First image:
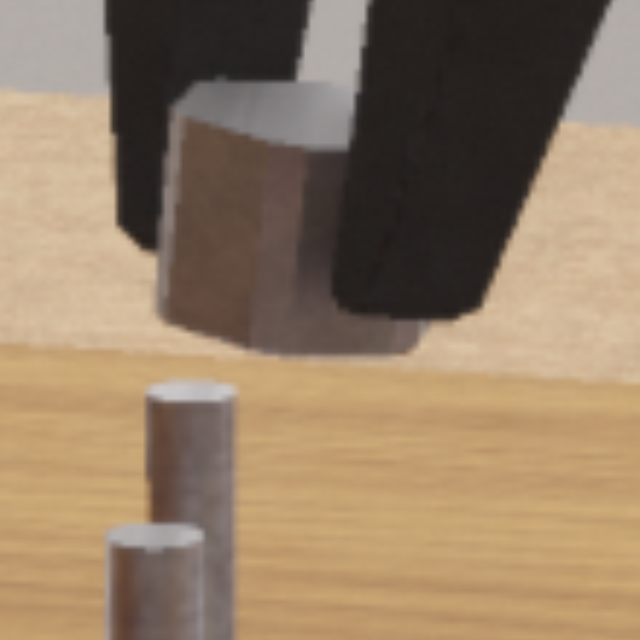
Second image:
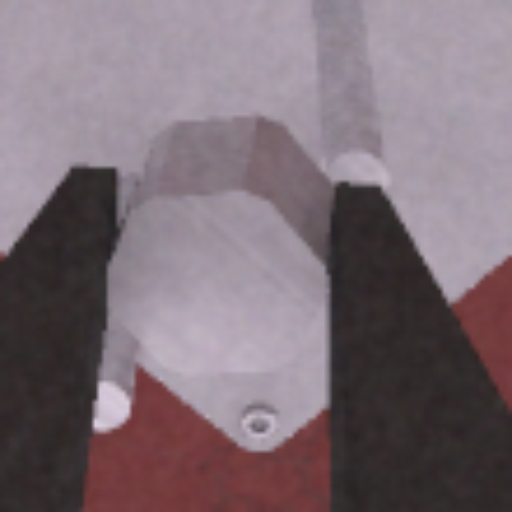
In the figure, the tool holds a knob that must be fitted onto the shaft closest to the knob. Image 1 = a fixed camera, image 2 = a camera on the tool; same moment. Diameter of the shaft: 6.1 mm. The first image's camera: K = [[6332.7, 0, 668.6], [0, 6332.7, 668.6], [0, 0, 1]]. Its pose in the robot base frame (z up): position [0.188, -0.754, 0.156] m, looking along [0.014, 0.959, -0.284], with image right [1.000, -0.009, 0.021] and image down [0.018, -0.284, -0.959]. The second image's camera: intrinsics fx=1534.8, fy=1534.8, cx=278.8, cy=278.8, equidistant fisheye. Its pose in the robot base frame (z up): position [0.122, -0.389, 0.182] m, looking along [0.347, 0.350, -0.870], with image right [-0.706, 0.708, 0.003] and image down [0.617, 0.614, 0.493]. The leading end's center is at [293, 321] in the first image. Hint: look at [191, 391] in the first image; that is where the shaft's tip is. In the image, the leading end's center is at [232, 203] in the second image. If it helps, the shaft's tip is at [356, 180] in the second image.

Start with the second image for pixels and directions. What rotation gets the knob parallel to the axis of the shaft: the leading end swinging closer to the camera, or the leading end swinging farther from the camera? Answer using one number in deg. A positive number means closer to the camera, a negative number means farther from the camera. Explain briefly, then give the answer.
Leading end at [232, 203]
10 mm back along its center line: [219, 261]
If it were straight, that would be at [229, 257]
The difference has a component of 4.6 px farther from the camera
At about 10.44 px/mm, that's 4.6 / 10.44 = 0.4 mm
Its back end leans asin(0.4 / 10) = 2° that way, so its leading end points closer to the camera
Answer: -2

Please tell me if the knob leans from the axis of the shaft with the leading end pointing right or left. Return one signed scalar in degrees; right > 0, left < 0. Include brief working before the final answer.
Leading end at [232, 203]
10 mm back along its center line: [219, 261]
If it were straight, that would be at [229, 257]
The difference has a component of 10.0 px left
At about 11.88 px/mm, that's 10.0 / 11.88 = 0.8 mm
Its back end leans asin(0.8 / 10) = 5° that way, so its leading end points right
Answer: 5

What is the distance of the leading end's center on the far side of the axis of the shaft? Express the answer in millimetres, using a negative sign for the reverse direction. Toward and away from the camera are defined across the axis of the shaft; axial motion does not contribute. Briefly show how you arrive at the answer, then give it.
The second image: leading end at [232, 203], shaft at [356, 180]
The first image: leading end at [293, 321], shaft at [191, 391]
Let g be the gap along the axis, d the offset away from the second image's camera, and s the offset to the right in the second image
s ≈ -11.4 mm
In the second image it looks 0.8 mm out along the axis: 0.44 g + 0.9 d + 0.08 s = 0.8
In the first image it looks 4.7 mm out along the axis: 0.97 g + 0.17 d + 0.18 s = 4.7
Solving: g = 7.2 mm, d = -1.6 mm
Answer: -1.6

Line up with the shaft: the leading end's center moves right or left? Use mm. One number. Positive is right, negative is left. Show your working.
Leading end at [232, 203], shaft at [356, 180]
Gap along the axis ≈ 7.1 mm
Pushed straight on, it lands at [234, 169]
Its miss has a component of 121.8 px left
Scale that way ≈ 10.64 px/mm
Offset = 121.8 / 10.64 = 11.4 mm
Answer: 11.4

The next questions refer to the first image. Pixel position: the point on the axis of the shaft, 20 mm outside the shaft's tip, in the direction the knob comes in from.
[191, 99]

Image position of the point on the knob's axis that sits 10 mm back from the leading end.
[308, 173]

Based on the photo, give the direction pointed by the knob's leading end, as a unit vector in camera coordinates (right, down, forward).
[-0.11, 0.95, 0.31]

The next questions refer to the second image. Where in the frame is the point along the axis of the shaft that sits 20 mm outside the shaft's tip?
[367, 286]

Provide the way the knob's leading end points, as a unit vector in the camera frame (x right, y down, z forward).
[0.08, -0.53, 0.84]

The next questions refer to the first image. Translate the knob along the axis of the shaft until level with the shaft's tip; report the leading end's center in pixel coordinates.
[293, 426]

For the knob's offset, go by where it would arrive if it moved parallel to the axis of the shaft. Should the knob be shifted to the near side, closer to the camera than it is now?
No

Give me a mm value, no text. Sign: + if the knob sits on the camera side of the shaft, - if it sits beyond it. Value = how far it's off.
9.4
